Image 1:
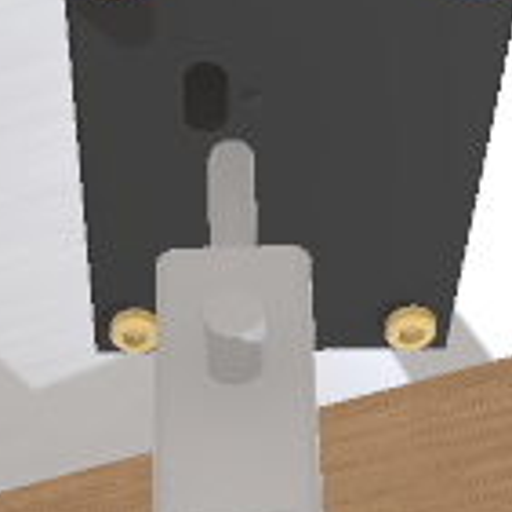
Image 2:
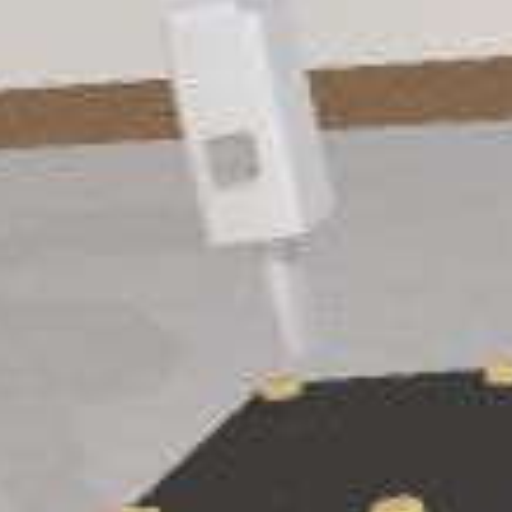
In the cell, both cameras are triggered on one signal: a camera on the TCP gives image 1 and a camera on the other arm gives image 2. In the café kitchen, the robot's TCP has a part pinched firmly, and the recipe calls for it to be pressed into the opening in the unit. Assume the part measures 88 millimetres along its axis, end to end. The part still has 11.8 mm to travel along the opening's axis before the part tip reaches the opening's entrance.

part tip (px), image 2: (299, 349)
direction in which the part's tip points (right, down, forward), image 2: [0.22, 0.95, 0.20]
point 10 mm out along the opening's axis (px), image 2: (282, 364)
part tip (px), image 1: (231, 172)
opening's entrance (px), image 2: (296, 429)

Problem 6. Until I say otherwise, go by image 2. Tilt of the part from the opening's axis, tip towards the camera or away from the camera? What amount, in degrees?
0 degrees
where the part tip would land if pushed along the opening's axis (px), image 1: (229, 94)
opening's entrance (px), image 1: (205, 99)
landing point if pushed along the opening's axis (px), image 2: (315, 426)
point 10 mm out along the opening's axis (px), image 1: (206, 165)

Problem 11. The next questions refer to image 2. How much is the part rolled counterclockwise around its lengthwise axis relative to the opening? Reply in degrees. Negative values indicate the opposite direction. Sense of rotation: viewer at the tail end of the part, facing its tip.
2
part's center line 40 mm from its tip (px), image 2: (239, 77)
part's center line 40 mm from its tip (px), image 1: (236, 483)
